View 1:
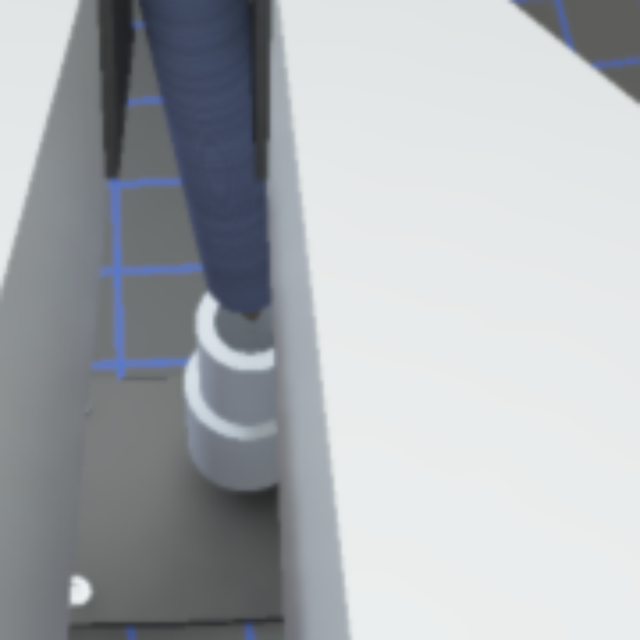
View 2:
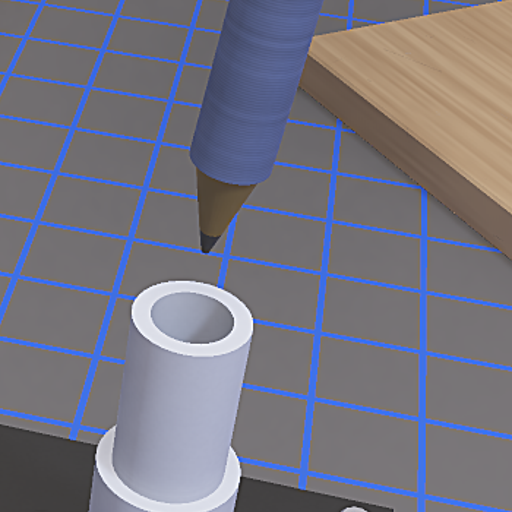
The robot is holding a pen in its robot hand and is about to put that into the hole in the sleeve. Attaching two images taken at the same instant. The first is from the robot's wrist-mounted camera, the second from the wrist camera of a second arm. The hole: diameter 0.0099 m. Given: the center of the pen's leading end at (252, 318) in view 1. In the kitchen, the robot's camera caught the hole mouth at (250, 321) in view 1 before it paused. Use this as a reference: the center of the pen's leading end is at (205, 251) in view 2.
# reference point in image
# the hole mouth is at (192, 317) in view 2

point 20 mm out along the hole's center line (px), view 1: (253, 258)
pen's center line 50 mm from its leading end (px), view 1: (216, 124)
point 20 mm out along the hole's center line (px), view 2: (216, 174)
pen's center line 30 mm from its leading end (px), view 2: (269, 24)
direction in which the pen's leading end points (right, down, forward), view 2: [-0.15, 0.80, 0.59]
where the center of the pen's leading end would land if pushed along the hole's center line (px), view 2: (196, 303)
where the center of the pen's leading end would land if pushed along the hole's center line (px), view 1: (251, 340)

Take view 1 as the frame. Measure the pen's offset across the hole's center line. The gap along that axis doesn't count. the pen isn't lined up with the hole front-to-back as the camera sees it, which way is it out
forward, toward the camera

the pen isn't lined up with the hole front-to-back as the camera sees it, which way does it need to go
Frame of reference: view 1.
back, away from the camera

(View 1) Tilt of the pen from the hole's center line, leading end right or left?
right

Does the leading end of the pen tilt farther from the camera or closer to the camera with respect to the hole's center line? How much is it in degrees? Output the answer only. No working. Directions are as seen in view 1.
farther, 1°
